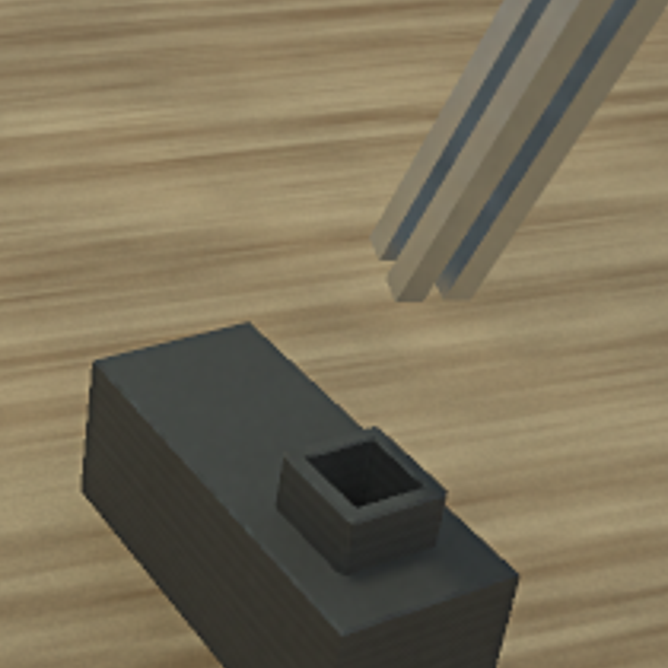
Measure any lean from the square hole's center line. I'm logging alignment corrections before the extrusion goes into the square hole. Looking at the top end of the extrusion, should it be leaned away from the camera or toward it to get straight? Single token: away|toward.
away

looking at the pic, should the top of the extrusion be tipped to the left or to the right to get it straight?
left

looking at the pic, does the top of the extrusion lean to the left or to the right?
right

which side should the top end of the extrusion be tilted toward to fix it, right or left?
left

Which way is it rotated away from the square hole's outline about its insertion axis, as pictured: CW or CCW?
CW

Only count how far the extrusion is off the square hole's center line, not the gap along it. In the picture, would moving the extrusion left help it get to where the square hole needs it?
Yes

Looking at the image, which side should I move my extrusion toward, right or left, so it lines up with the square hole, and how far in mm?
Left, 1.6 mm

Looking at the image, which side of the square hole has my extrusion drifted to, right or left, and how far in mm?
Right, 1.6 mm

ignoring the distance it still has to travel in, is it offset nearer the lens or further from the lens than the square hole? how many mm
further from the lens, 9.2 mm

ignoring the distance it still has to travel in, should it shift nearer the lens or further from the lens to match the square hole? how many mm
nearer the lens, 9.2 mm

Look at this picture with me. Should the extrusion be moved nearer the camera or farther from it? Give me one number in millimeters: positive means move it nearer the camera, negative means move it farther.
+9.2 mm
